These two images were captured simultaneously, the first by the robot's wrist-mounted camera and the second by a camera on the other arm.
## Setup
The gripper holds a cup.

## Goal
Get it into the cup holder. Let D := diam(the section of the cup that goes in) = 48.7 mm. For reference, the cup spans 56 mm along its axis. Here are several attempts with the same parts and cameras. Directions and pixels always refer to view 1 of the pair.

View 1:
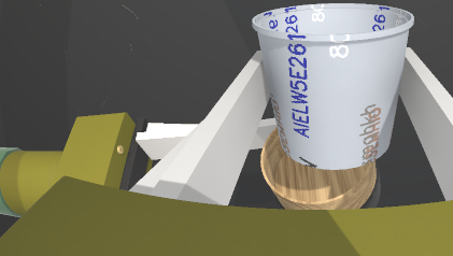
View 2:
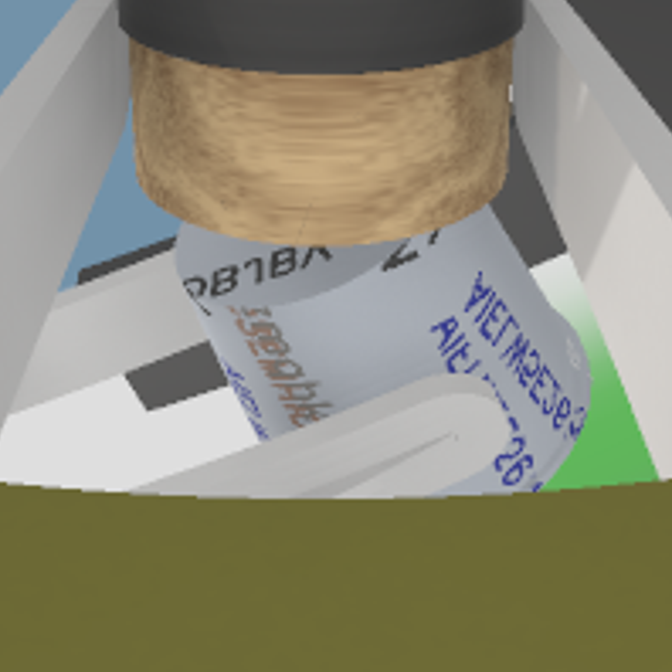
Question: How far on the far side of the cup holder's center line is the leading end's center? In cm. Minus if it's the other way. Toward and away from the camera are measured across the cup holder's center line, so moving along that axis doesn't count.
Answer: -0.28
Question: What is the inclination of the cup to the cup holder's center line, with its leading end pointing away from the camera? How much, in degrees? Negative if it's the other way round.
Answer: -22.4
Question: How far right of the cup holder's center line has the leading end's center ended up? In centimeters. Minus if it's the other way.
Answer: 1.06

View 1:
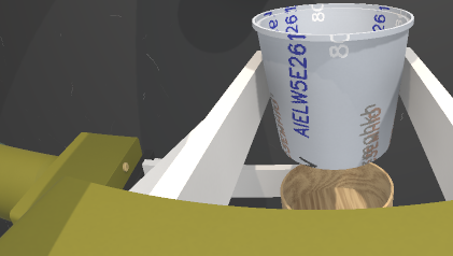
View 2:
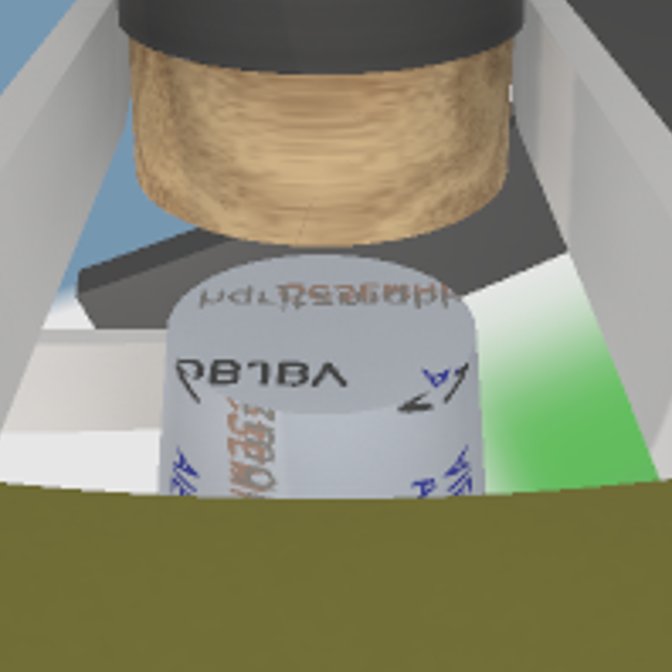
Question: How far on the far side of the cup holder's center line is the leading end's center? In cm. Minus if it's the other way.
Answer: 0.01
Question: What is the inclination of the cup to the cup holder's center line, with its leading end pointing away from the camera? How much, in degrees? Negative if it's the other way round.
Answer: 0.0
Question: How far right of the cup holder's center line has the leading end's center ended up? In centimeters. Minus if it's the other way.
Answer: -0.02

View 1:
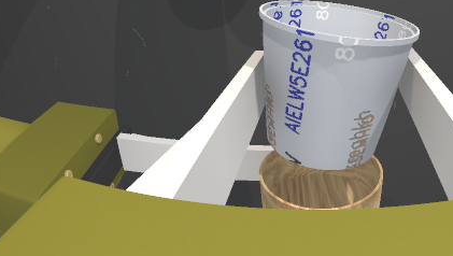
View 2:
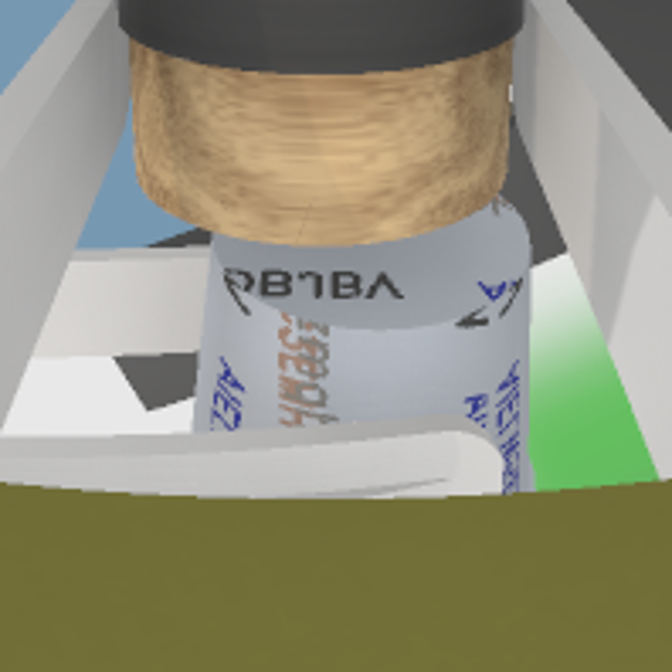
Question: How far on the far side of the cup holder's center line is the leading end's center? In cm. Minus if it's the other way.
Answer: 0.78
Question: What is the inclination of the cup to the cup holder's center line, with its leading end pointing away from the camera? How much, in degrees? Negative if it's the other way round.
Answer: 0.4
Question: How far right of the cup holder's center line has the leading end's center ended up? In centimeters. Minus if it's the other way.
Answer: 0.01

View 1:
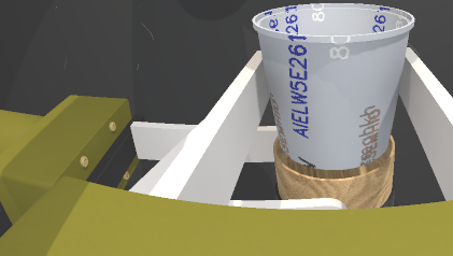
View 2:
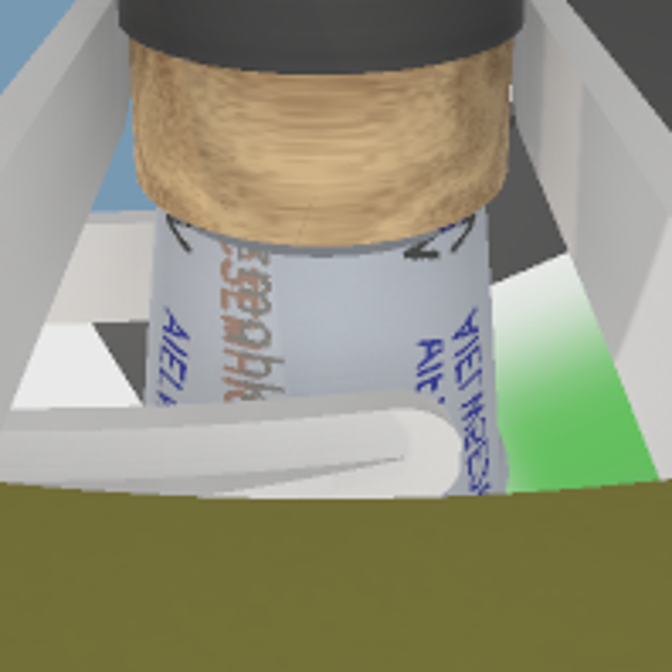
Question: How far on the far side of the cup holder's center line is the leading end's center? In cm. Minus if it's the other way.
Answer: 0.00
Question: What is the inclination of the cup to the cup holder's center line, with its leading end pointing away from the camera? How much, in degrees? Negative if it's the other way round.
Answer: 0.0
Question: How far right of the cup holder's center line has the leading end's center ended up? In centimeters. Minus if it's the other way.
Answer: 0.03

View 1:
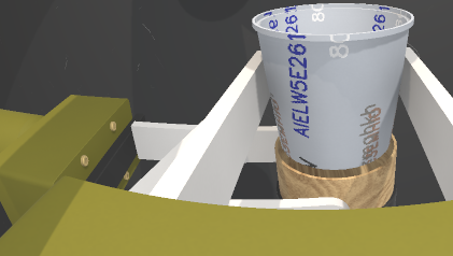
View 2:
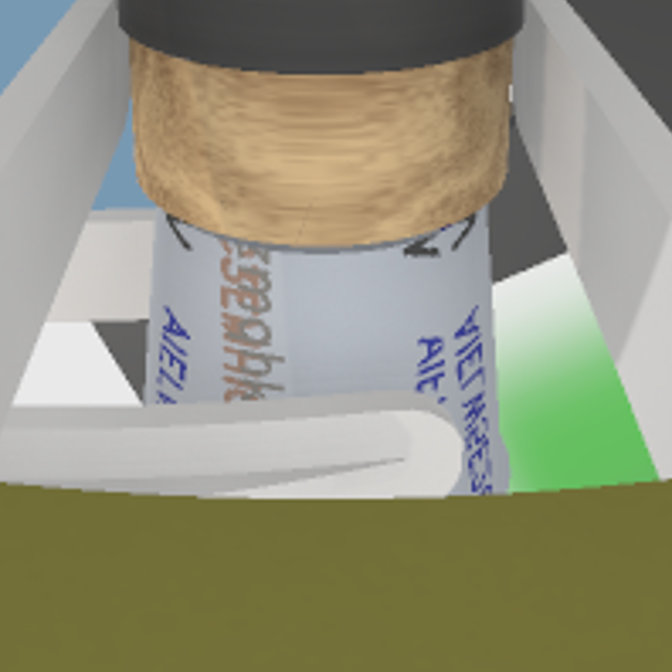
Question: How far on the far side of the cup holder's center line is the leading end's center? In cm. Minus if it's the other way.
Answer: 0.00
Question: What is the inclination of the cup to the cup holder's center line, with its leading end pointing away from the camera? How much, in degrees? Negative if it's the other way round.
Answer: 0.0
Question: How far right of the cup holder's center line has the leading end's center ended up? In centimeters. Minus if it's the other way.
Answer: 0.00
